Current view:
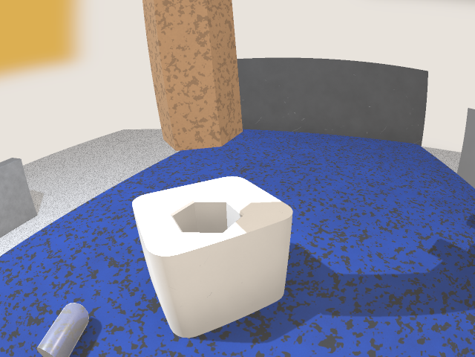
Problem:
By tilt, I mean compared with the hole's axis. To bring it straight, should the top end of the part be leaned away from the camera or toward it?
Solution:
Lean it 7.6 degrees away from the camera.

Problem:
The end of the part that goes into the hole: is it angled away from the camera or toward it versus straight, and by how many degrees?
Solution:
Away from the camera, 7.6°

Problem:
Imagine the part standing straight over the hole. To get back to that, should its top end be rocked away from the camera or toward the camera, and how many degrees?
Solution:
Away from the camera, 7.6 degrees.

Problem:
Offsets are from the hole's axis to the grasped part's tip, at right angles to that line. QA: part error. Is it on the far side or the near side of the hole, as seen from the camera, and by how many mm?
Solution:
Near side, 2.3 mm

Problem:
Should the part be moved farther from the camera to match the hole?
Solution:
Yes

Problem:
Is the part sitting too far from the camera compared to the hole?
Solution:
No

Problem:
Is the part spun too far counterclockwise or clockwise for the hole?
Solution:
Counterclockwise

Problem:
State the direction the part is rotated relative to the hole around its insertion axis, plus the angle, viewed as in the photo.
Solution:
counterclockwise, 2.2°

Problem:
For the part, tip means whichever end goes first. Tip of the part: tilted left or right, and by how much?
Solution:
Right by 4.5°

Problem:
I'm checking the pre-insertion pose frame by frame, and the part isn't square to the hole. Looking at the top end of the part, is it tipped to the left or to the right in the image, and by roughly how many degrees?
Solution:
To the left, about 4.5°

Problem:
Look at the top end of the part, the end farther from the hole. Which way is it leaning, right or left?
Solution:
Left
